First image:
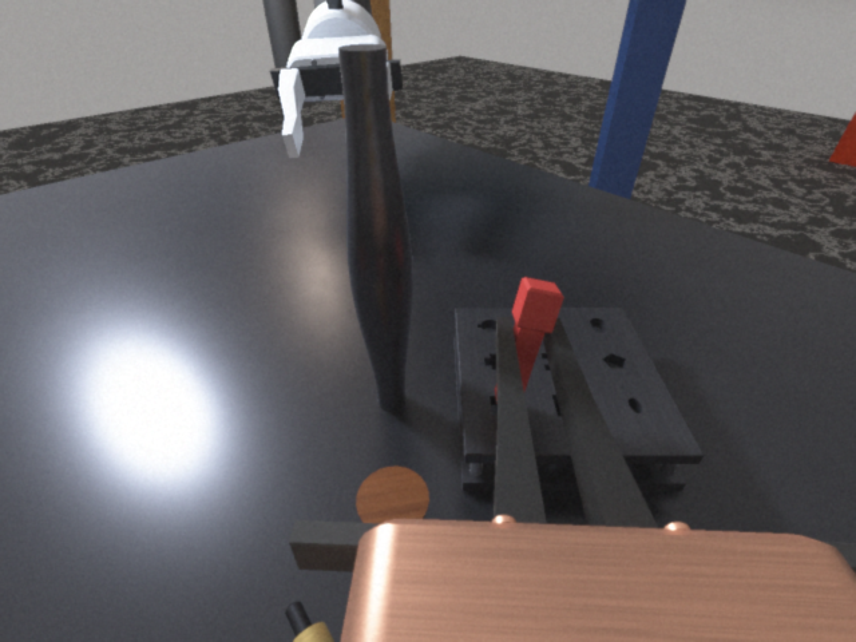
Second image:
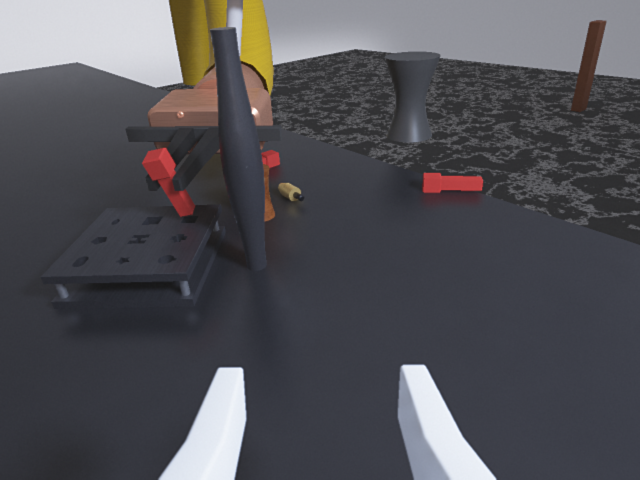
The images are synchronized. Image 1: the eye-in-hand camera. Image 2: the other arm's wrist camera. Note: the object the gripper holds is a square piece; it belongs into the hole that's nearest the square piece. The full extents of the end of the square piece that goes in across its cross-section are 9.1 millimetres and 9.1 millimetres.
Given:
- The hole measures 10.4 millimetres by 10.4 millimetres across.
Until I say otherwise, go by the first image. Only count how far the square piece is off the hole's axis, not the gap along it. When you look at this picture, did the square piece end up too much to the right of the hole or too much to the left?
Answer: right
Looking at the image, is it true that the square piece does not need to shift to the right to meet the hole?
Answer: Yes
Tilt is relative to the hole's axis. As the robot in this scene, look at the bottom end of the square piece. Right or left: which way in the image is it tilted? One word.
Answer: left
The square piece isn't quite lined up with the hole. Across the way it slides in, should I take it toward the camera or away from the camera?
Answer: away
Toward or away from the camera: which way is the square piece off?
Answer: Toward the camera
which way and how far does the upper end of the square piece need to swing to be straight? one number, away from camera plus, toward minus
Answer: -16°
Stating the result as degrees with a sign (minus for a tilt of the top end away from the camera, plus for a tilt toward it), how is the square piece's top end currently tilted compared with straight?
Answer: -16°
